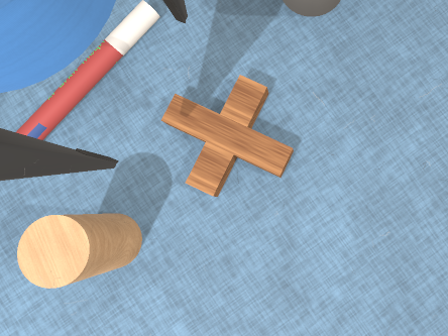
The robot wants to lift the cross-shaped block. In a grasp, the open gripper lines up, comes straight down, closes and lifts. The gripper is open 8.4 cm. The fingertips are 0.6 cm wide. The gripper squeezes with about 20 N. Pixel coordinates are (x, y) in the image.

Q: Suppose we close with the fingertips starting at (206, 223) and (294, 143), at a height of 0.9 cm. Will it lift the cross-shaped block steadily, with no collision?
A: Yes
